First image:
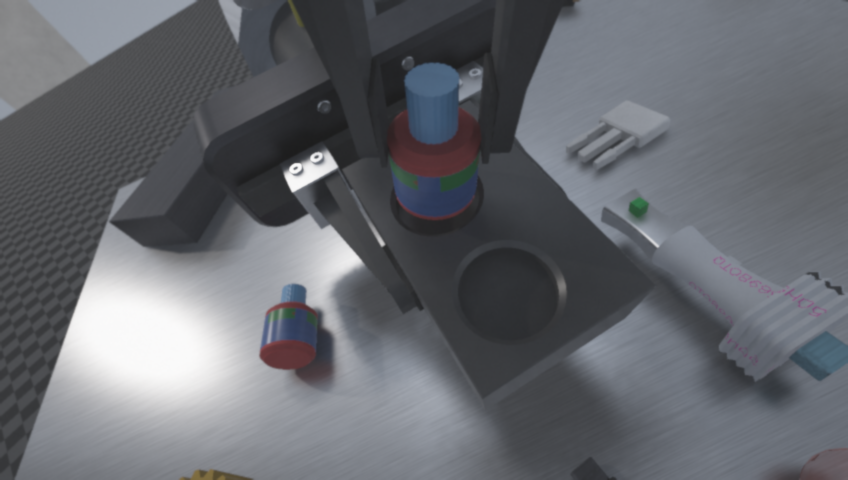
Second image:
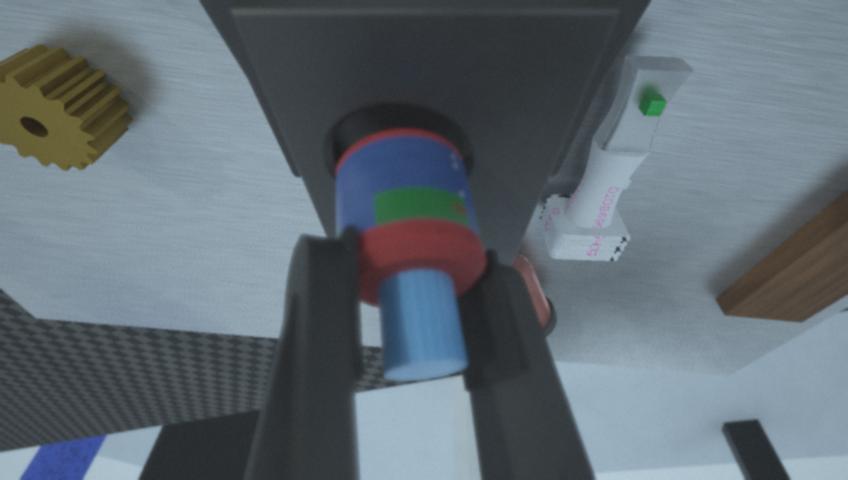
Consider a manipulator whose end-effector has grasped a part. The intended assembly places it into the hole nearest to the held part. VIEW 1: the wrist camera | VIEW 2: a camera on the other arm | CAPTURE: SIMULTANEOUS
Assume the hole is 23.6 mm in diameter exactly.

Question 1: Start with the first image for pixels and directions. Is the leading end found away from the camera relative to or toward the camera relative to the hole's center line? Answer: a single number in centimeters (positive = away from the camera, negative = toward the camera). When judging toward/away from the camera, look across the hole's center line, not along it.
0.02

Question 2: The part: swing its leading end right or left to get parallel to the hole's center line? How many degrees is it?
7° right

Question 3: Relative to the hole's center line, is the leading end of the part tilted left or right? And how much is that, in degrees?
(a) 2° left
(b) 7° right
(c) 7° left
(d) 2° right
c

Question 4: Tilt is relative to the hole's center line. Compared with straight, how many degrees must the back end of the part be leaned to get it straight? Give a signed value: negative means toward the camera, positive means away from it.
-2°
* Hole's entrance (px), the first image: [436, 195]
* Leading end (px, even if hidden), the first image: [435, 191]
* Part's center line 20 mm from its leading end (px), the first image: [433, 136]
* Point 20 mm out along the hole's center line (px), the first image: [424, 144]
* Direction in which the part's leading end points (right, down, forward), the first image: [0.04, 0.53, 0.85]
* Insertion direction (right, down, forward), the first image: [0.16, 0.47, 0.87]
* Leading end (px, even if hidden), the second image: [399, 168]
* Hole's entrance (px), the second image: [399, 163]
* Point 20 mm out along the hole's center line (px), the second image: [394, 263]
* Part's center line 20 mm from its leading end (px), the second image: [412, 270]
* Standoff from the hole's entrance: 0.13 cm
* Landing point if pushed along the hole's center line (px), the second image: [399, 163]
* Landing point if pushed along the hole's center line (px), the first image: [436, 194]
